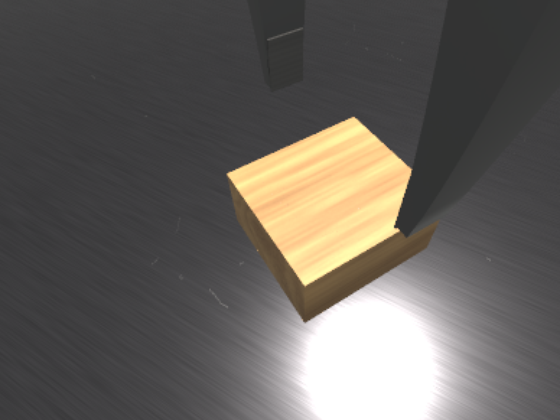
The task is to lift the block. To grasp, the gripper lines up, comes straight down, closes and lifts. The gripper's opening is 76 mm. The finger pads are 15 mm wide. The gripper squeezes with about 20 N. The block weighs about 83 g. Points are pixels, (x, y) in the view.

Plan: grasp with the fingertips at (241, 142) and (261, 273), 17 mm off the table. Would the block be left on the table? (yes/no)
yes
